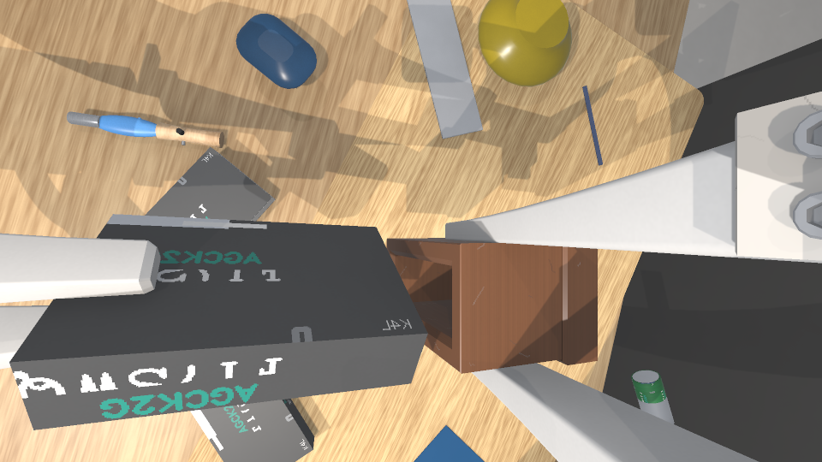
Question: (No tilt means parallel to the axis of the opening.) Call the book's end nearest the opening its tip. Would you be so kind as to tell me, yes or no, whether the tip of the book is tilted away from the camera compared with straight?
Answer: Yes
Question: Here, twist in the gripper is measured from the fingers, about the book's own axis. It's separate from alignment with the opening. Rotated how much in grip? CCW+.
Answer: +22°
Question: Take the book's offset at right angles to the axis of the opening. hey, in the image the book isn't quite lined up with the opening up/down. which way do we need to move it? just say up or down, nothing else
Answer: up
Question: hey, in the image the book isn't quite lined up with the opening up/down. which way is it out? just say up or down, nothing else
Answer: down
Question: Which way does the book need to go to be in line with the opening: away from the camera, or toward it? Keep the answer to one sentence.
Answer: It needs to go away from the camera.
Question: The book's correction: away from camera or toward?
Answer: Away from the camera.
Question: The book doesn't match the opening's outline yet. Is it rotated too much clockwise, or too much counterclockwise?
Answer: It's rotated too much clockwise.
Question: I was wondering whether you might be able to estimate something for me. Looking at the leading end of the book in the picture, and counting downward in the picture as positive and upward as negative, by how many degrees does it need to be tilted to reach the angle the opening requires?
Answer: -2°
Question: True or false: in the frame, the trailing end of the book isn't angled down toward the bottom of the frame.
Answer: True
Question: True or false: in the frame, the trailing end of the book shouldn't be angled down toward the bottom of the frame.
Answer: False
